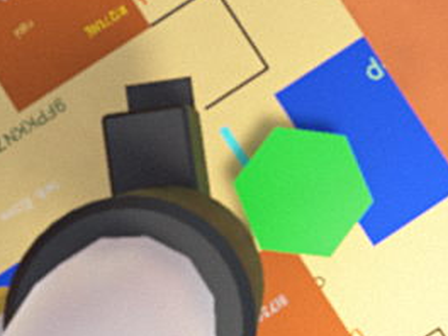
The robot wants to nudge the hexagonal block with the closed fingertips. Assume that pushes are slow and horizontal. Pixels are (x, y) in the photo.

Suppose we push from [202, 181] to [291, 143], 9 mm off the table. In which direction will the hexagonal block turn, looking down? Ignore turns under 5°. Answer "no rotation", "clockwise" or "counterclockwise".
clockwise
